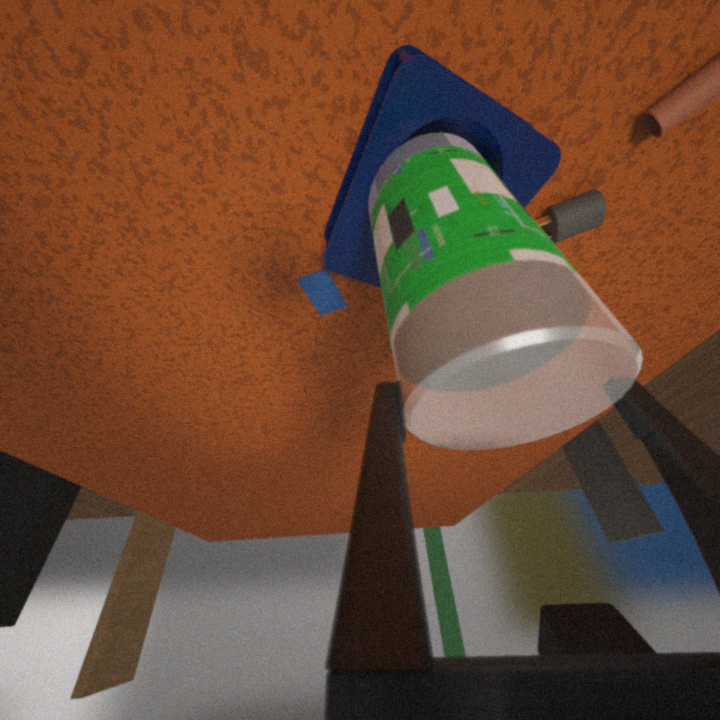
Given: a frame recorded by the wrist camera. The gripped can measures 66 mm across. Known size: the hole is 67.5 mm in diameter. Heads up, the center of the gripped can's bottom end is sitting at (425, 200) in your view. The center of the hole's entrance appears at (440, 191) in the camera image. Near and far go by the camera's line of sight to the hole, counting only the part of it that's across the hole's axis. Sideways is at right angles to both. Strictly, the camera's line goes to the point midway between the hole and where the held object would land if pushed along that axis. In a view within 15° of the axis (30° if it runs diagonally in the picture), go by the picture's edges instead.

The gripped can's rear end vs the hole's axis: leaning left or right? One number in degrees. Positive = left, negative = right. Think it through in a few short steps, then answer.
Leading end at (425, 200)
50 mm back along its center line: (446, 249)
If it were straight, that would be at (446, 249)
The difference has a component of 0.0 px right
At about 2.3 px/mm, that's 0.0 / 2.3 = 0.0 mm
Its rear end leans asin(0.0 / 50) = 0° that way
Final answer: 0

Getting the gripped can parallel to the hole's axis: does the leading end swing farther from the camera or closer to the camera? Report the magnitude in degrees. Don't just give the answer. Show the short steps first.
Leading end at (425, 200)
50 mm back along its center line: (446, 249)
If it were straight, that would be at (446, 249)
The difference has a component of 0.0 px closer to the camera
At about 1.74 px/mm, that's 0.0 / 1.74 = 0.0 mm
Its rear end leans asin(0.0 / 50) = 0° that way
Final answer: 0°
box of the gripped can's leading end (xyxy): [371, 136, 481, 249]
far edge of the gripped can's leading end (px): (445, 241)
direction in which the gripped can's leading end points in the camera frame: [-0.06, -0.78, 0.62]
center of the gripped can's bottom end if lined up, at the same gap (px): (440, 191)
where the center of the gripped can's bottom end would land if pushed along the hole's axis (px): (425, 200)
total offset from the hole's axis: 8.9 mm
